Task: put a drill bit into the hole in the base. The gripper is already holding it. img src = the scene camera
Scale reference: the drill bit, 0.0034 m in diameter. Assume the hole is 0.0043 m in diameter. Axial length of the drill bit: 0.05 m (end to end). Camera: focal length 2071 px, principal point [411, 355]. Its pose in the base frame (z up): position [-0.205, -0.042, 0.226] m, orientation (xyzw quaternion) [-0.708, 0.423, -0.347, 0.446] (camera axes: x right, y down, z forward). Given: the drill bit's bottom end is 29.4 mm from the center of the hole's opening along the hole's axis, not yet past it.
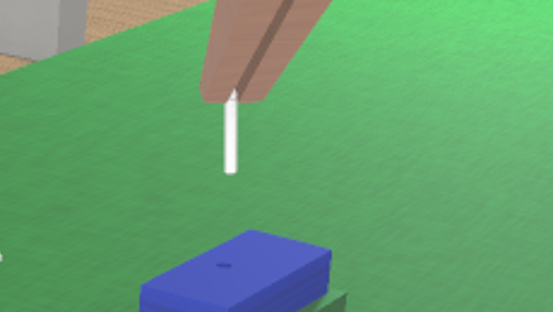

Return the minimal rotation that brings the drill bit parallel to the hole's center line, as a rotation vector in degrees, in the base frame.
[3, 4, 0]

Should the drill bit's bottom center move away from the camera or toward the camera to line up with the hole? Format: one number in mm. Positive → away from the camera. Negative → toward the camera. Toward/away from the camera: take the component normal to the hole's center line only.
3

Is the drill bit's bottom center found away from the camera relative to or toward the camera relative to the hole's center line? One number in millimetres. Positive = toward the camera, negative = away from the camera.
3

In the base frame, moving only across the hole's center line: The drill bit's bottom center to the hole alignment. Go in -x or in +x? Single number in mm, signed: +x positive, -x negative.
3

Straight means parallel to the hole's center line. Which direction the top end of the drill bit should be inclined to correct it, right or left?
It should be inclined to the right.

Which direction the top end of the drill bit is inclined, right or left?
It is inclined to the left.
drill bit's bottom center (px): [230, 172]
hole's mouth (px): [223, 264]
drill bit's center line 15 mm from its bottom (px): [230, 122]
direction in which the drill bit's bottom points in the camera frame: [-0.04, 0.92, 0.40]
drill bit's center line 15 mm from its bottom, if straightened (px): [234, 122]
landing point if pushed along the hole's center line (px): [222, 268]
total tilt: 5°
